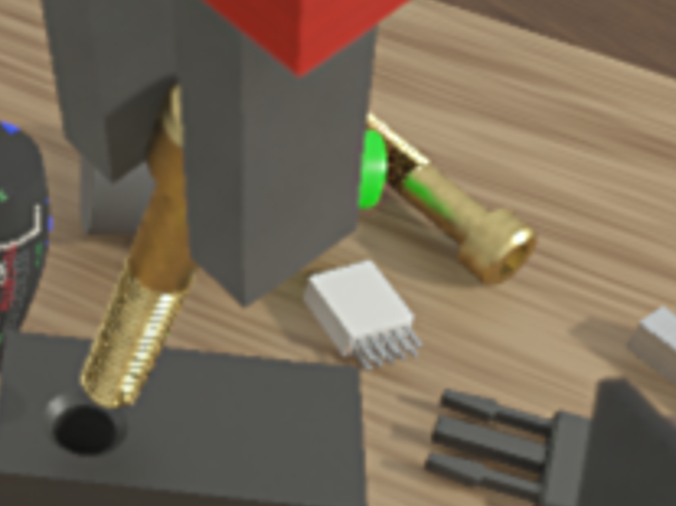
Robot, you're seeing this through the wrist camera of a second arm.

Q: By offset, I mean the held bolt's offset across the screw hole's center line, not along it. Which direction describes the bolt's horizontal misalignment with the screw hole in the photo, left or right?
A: Right
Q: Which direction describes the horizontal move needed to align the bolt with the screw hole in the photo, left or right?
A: Left
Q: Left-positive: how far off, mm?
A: -3.7 mm
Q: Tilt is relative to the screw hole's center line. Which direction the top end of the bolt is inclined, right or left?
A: It is inclined to the right.
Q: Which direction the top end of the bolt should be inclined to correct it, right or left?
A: It should be inclined to the left.
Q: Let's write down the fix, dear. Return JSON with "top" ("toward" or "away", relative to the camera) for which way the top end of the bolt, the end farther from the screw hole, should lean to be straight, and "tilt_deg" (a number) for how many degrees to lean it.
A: {"top": "away", "tilt_deg": 8.9}
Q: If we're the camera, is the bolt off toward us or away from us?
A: away from us
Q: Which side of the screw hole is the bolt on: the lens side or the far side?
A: the far side
